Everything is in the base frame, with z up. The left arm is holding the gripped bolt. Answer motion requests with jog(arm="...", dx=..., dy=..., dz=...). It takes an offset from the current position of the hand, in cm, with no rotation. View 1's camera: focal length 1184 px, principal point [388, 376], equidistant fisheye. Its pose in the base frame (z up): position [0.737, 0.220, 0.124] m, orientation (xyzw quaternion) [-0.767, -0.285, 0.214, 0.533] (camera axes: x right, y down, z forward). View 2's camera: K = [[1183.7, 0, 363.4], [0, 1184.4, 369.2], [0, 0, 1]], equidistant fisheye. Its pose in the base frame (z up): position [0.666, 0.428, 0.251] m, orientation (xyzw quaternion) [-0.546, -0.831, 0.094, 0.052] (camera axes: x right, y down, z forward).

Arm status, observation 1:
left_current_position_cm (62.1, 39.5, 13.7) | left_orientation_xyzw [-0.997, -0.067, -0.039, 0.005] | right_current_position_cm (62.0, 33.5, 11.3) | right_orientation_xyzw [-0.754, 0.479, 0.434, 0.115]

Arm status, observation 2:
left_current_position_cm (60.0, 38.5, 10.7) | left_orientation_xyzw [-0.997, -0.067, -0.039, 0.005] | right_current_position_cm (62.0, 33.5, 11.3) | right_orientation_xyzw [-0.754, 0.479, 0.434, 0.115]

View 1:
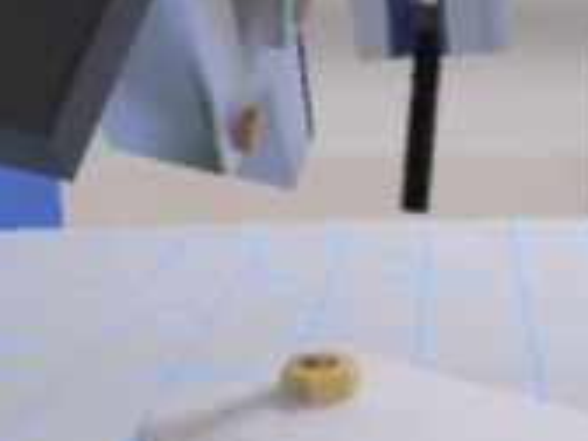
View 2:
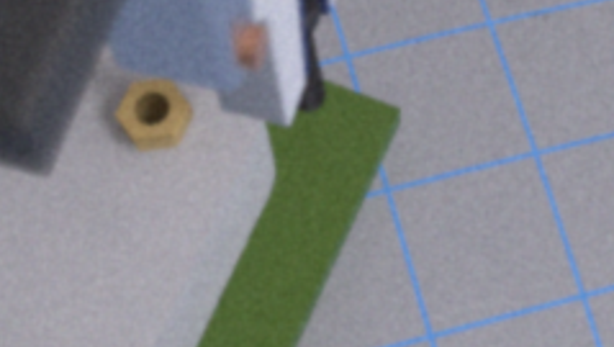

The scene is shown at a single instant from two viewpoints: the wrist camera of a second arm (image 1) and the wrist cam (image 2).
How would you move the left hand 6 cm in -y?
jog(arm="left", dx=0.0, dy=-6.0, dz=0.0)
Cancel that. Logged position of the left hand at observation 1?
(62.1, 39.5, 13.7)
